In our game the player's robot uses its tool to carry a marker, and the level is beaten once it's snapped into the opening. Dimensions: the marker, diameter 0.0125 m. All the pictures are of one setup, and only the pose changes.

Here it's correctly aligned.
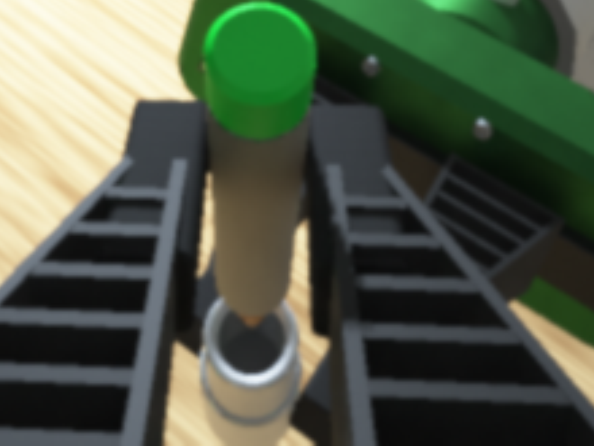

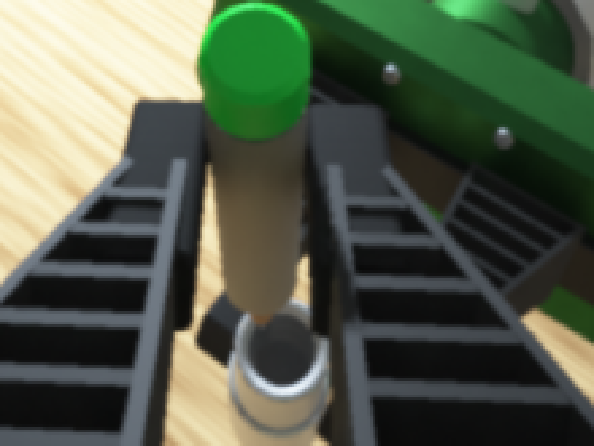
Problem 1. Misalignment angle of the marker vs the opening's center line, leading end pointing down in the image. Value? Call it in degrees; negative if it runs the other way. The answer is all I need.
0

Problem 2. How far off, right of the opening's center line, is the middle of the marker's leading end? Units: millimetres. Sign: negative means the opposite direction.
-4.1

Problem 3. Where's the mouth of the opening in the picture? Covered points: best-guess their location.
[282, 347]

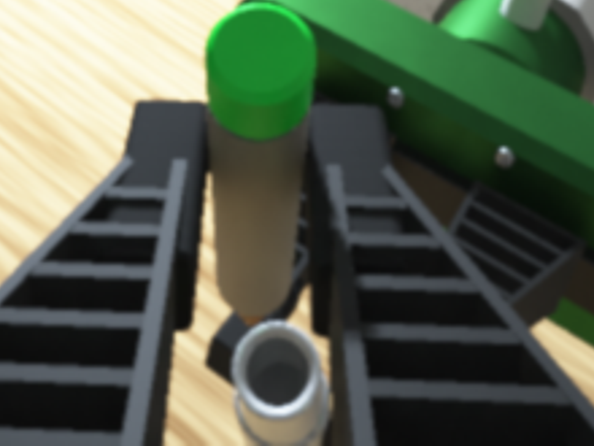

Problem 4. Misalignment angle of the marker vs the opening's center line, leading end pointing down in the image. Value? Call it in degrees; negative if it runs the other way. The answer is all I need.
0

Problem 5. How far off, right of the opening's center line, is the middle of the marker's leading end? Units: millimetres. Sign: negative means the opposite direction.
-3.5

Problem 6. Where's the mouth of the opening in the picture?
[277, 370]
